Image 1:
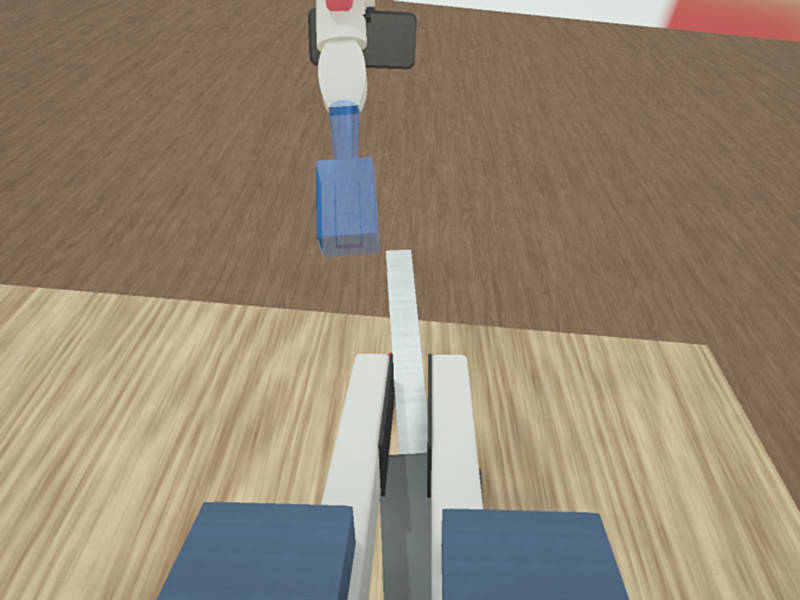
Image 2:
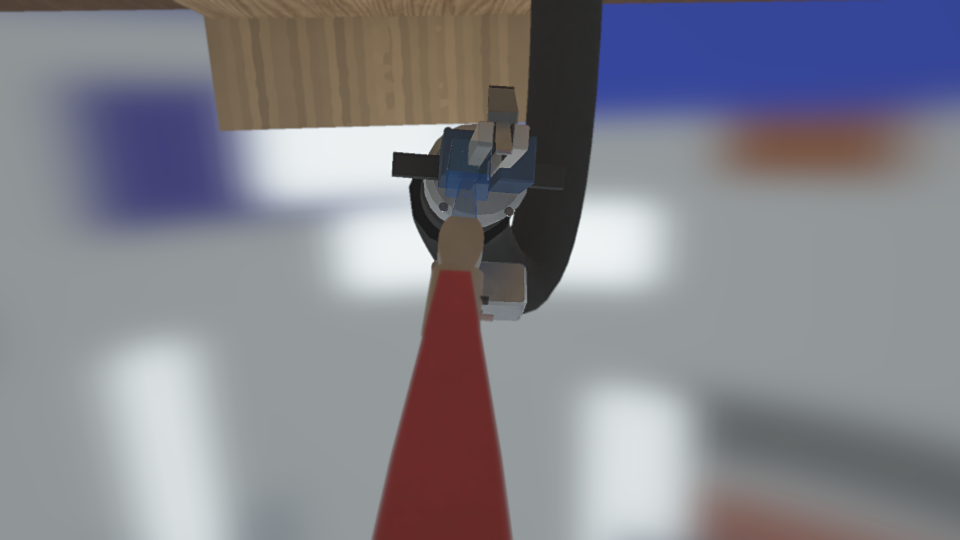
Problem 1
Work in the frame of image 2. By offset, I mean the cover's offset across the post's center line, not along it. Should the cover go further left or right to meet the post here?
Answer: right

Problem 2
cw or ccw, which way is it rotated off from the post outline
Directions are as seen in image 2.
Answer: cw

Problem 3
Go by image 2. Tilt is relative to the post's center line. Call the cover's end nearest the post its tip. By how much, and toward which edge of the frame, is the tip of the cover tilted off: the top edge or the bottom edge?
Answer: 15° toward the top edge
